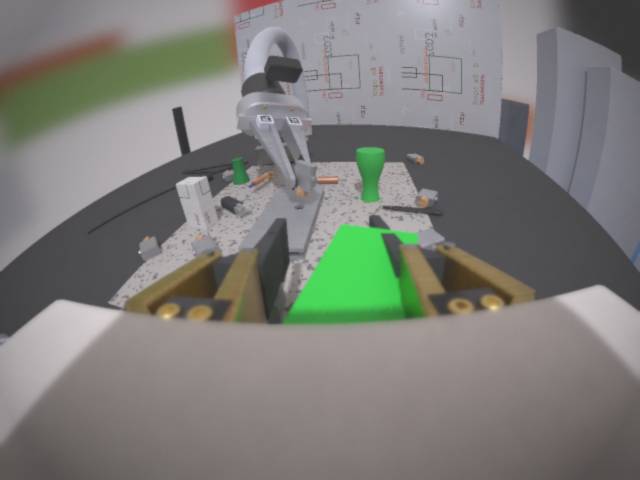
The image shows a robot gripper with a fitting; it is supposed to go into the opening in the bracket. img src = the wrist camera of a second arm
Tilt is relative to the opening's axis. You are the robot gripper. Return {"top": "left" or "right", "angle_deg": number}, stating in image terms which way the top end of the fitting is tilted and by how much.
{"top": "right", "angle_deg": 14}

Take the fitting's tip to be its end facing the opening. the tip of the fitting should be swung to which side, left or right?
right

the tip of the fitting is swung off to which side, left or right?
left

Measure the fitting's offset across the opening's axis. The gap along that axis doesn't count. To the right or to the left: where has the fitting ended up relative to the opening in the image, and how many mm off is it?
To the right, 4 mm
